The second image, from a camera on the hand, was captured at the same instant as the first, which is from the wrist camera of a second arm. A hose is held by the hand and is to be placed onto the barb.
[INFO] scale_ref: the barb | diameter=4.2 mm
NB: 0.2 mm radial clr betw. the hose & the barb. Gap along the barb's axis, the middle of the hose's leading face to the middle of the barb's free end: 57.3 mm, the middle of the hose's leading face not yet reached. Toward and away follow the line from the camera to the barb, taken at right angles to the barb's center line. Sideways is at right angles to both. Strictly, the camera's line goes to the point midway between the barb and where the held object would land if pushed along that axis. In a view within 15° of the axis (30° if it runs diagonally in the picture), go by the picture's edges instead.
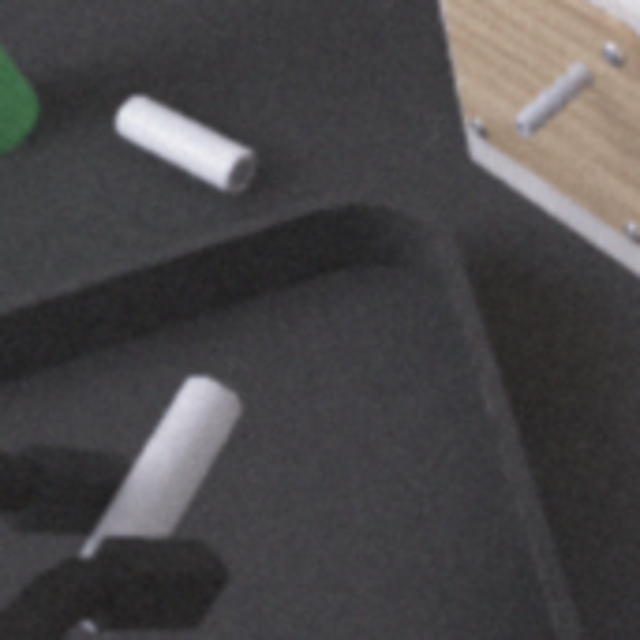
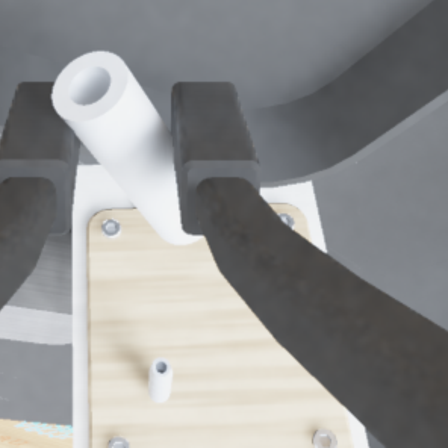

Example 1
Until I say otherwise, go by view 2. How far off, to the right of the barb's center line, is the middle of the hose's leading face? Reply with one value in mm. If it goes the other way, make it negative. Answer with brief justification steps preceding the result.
Leading end at [184, 213], barb at [161, 367]
Gap along the axis ≈ 57.3 mm
Pushed straight on, it lands at [167, 360]
Its miss has a component of 5.3 px right
Scale that way ≈ 5.69 px/mm
Offset = 5.3 / 5.69 = 0.9 mm
Answer: 0.9

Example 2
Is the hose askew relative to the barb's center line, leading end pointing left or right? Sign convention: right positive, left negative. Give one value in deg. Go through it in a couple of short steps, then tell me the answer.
Leading end at [184, 213]
20 mm back along its center line: [125, 133]
If it were straight, that would be at [195, 127]
The difference has a component of 69.4 px left
At about 9.41 px/mm, that's 69.4 / 9.41 = 7.4 mm
Its back end leans asin(7.4 / 20) = 22° that way, so its leading end points right
Answer: 22

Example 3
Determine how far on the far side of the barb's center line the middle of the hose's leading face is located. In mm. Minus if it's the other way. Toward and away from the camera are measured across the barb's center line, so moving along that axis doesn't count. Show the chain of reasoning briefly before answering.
View 2: leading end at [184, 213], barb at [161, 367]
View 1: leading end at [215, 395], barb at [521, 128]
Let g be the gap along the axis, d the offset away from view 2's camera, and s the offset to the right in view 2
s ≈ 0.9 mm
In view 2 it looks 17.6 mm out along the axis: 0.28 g + 0.96 d - 0.01 s = 17.6
In view 1 it looks 52.9 mm out along the axis: 0.91 g + 0.37 d + 0.17 s = 52.9
Solving: g = 57.3 mm, d = 1.6 mm
Answer: 1.6
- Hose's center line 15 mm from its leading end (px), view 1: [152, 500]
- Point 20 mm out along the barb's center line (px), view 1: [425, 212]
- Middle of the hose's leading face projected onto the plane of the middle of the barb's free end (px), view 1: [517, 130]

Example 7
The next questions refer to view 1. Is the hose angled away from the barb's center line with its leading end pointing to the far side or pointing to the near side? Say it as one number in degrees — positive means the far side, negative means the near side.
12

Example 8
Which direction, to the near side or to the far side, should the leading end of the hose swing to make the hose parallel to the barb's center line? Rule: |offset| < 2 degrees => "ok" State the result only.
Near side

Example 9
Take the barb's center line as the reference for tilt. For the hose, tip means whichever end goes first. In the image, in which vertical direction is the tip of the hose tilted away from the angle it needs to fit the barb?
Up

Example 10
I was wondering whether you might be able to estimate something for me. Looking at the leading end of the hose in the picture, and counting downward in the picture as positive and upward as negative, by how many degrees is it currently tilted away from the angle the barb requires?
-19°
